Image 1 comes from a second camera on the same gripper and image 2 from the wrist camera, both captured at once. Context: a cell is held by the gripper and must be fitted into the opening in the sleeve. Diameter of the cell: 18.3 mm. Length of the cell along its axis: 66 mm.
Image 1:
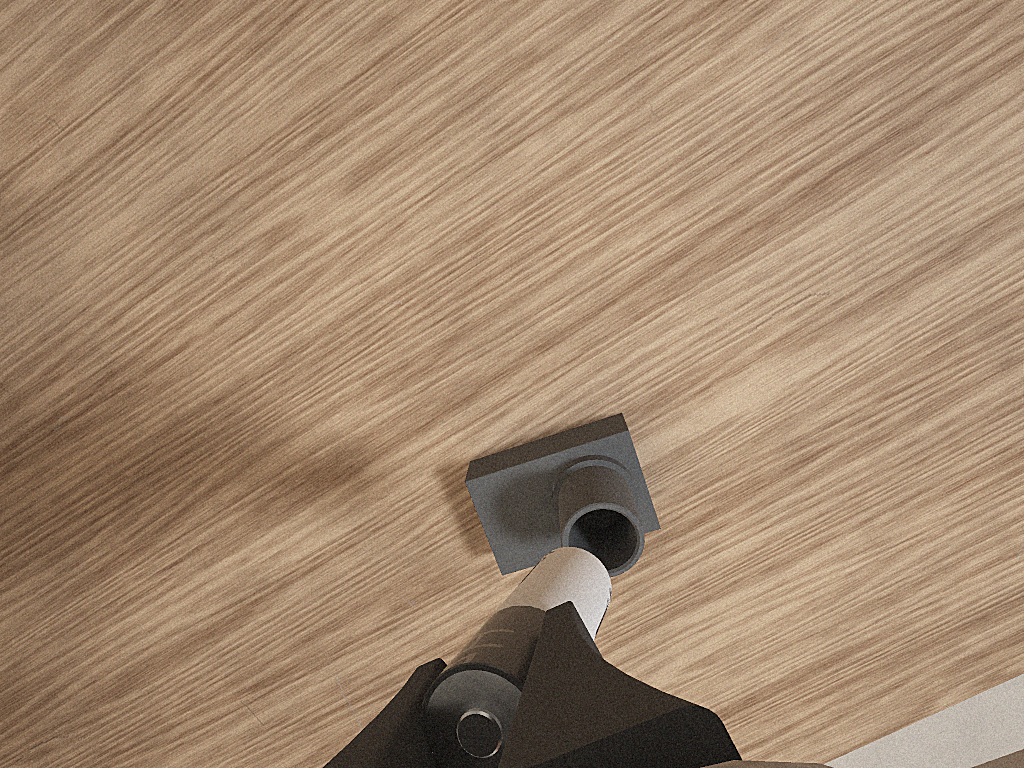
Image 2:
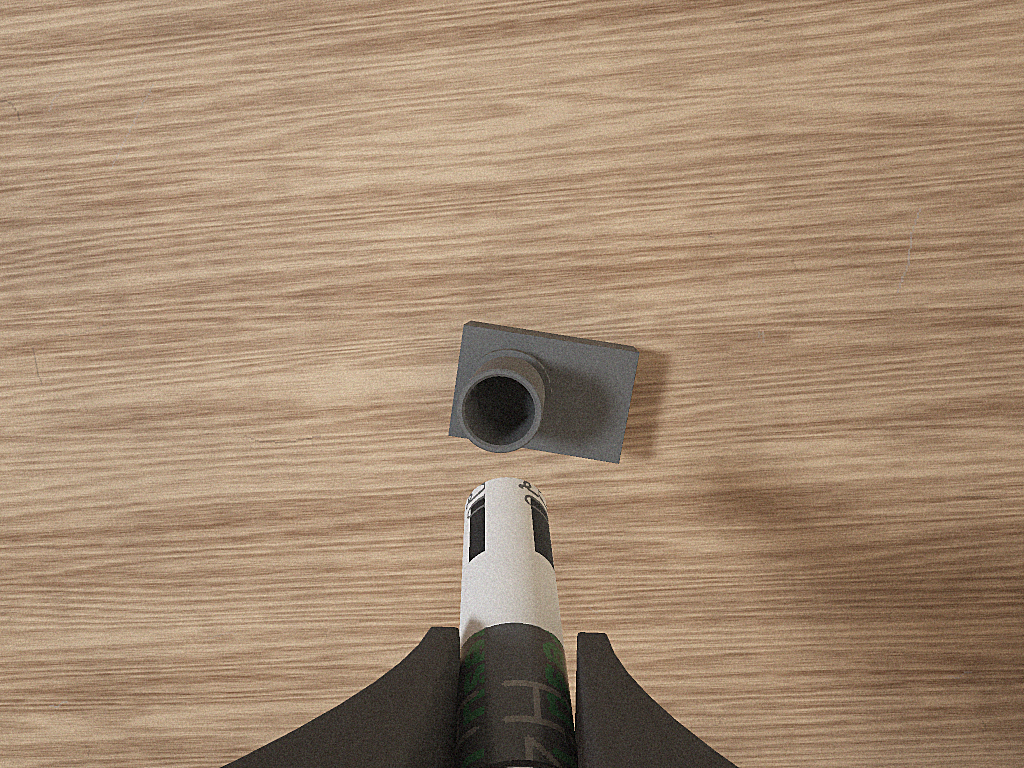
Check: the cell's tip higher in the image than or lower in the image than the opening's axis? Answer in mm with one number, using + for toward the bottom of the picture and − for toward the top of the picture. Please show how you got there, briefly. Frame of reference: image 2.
Tip at [505, 509], opening at [499, 411]
Gap along the axis ≈ 40.2 mm
Pushed straight in, it lands at [516, 460]
Its miss has a component of 48.8 px toward the bottom of the picture
Scale that way ≈ 3.49 px/mm
Offset = 48.8 / 3.49 = 14.0 mm
Answer: 14.0

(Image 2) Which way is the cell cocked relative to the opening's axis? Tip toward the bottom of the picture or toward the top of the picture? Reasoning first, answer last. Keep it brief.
Tip at [505, 509]
50 mm back along its center line: [513, 708]
If it were straight, that would be at [480, 622]
The difference has a component of 94.6 px toward the bottom of the picture
At about 5.94 px/mm, that's 94.6 / 5.94 = 15.9 mm
Its tail end leans asin(15.9 / 50) = 19° that way, so its tip points toward the top of the picture
Answer: Up

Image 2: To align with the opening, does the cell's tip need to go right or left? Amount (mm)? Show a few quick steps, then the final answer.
Tip at [505, 509], opening at [499, 411]
Gap along the axis ≈ 40.2 mm
Pushed straight in, it lands at [516, 460]
Its miss has a component of 17.5 px right
Scale that way ≈ 3.57 px/mm
Offset = 17.5 / 3.57 = 4.9 mm
Answer: Left, 4.9 mm

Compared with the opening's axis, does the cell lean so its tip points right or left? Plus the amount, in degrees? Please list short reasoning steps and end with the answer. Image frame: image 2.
Tip at [505, 509]
50 mm back along its center line: [513, 708]
If it were straight, that would be at [480, 622]
The difference has a component of 31.4 px right
At about 6.44 px/mm, that's 31.4 / 6.44 = 4.9 mm
Its tail end leans asin(4.9 / 50) = 6° that way, so its tip points left
Answer: Left, 6°
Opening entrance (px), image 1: [602, 541]
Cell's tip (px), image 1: [571, 586]
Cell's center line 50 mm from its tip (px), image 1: [511, 682]
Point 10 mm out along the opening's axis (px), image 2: [496, 419]
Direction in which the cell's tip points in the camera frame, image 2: [-0.03, -0.47, 0.88]
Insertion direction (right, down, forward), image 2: [0.07, -0.16, 0.98]
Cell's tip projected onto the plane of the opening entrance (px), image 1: [565, 508]

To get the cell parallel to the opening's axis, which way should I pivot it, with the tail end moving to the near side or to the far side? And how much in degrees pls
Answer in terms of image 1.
Far side, 16°

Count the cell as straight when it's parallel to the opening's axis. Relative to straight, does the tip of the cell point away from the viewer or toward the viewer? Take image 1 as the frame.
away
